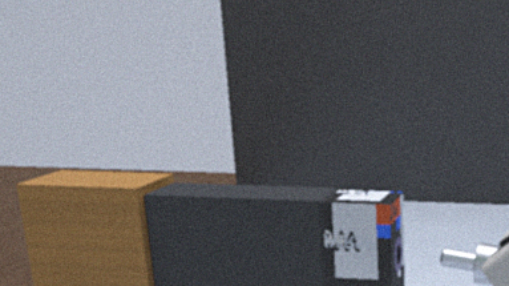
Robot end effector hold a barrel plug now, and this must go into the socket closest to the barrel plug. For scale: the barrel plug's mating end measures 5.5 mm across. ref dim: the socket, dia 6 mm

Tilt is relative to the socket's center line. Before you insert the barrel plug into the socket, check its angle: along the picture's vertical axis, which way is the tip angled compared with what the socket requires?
Up
